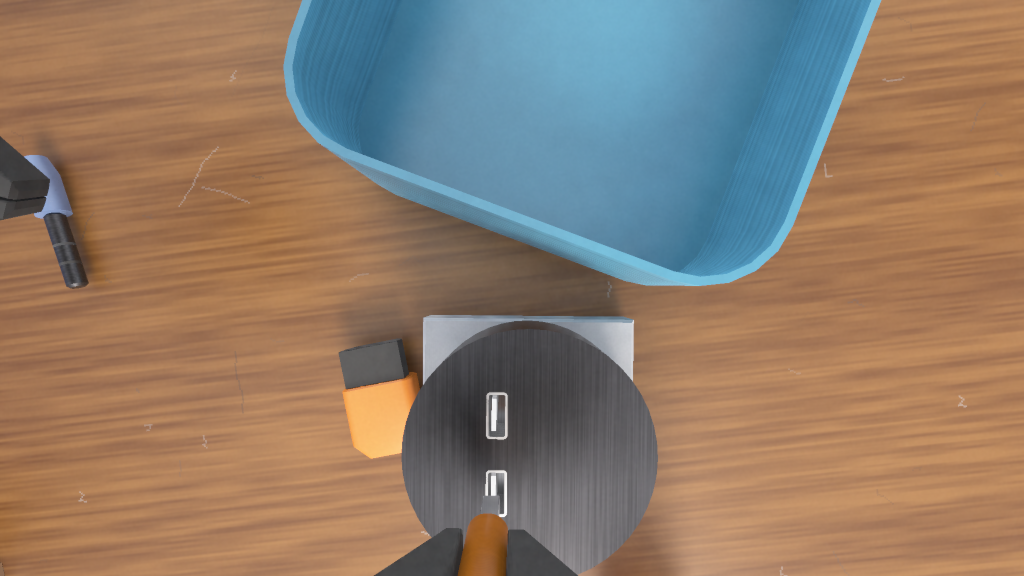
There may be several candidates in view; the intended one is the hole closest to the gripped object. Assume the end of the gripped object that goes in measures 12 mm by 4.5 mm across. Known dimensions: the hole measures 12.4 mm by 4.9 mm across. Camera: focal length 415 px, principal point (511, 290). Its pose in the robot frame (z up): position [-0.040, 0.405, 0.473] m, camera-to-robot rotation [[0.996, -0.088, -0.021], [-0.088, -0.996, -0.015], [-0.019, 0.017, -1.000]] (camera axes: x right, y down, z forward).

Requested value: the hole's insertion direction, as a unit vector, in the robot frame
[0.00, 0.00, -1.00]
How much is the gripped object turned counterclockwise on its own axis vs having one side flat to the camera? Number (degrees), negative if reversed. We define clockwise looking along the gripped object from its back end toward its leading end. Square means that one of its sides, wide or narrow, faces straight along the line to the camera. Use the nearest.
+6
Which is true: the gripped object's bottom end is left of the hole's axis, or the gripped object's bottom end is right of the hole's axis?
Left
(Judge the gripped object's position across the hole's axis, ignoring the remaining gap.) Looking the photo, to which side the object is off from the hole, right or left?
Left
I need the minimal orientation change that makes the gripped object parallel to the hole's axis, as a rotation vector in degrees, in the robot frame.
[0, 0, 0]
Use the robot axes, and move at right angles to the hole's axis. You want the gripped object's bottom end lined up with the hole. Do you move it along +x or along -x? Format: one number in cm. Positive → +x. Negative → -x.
+0.11
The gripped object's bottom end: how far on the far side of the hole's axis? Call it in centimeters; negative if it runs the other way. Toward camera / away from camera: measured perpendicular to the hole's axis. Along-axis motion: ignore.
+0.23
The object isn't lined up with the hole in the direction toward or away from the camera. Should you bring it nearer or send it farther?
Nearer
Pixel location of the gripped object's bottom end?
(491, 516)
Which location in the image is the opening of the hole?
(496, 493)
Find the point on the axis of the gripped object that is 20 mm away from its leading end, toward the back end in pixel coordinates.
(485, 566)
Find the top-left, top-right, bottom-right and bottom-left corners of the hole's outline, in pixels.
(488, 472), (504, 472), (504, 514), (487, 514)
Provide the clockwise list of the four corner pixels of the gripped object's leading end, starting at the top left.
(483, 494), (499, 495), (499, 538), (482, 538)
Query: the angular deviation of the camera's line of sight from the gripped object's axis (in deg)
30°
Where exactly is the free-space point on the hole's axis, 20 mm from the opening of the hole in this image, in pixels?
(491, 534)
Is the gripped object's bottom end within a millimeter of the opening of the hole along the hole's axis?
No
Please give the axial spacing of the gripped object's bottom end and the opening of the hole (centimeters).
0.82 cm
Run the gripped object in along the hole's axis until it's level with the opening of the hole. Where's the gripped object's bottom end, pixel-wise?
(493, 500)
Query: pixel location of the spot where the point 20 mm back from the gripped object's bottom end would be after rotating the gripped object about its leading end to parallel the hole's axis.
(485, 566)
